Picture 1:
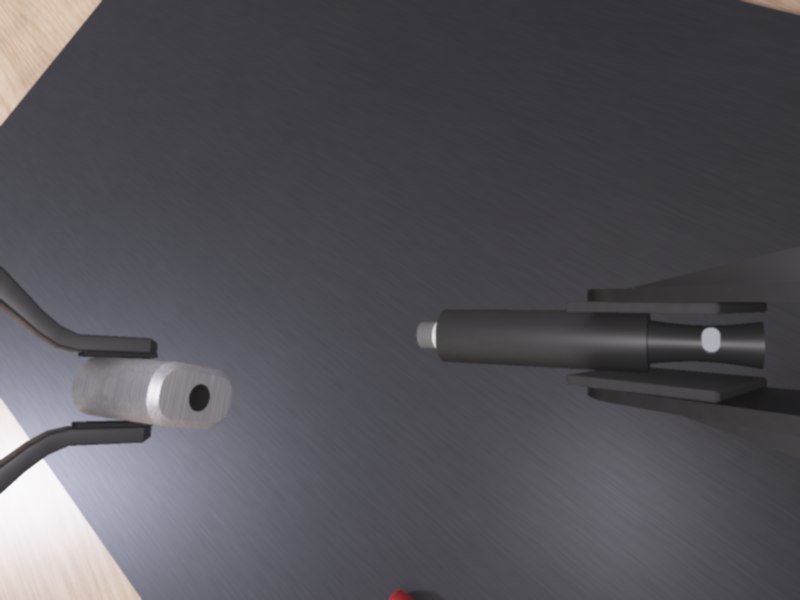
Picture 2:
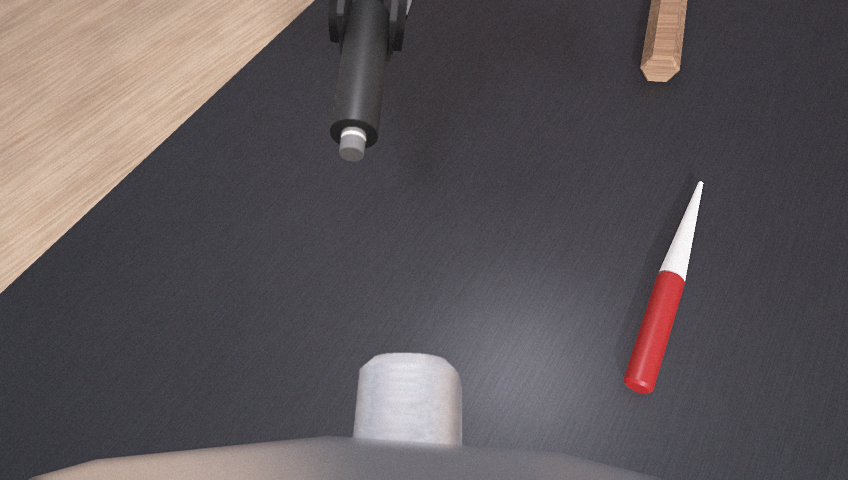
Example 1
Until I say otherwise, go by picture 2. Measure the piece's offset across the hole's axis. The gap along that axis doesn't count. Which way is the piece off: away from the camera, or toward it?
away

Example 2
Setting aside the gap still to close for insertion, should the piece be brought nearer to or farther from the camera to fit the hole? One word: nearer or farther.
nearer

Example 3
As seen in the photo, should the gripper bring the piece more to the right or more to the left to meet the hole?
It should bring it more to the right.

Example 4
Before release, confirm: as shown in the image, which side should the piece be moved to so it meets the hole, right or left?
Right

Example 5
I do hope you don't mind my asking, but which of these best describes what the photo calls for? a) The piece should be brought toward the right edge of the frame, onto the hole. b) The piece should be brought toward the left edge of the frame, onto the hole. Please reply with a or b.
a
